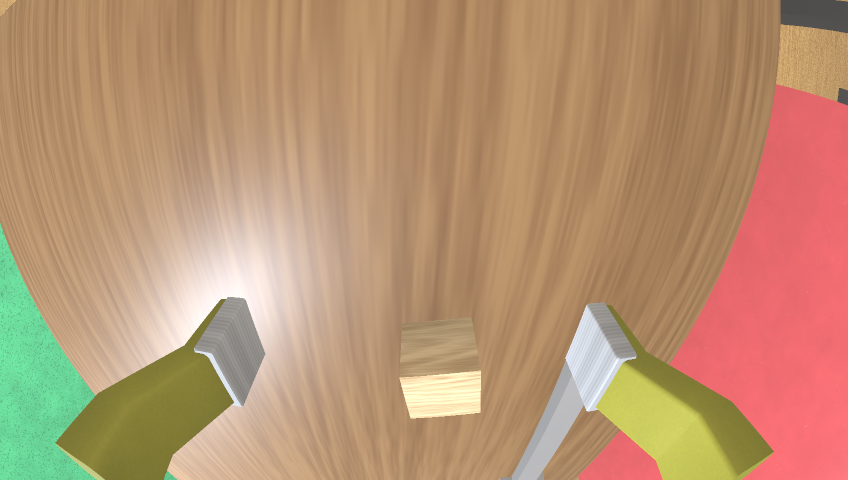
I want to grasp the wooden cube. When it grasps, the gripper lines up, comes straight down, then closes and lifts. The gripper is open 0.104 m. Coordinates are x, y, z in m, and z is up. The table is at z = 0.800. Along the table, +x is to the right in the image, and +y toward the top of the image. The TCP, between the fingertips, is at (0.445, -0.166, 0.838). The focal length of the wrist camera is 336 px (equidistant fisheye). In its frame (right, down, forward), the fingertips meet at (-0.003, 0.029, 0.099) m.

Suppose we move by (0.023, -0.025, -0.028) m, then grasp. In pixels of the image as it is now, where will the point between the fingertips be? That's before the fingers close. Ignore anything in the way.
(473, 331)

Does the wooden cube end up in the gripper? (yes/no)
yes
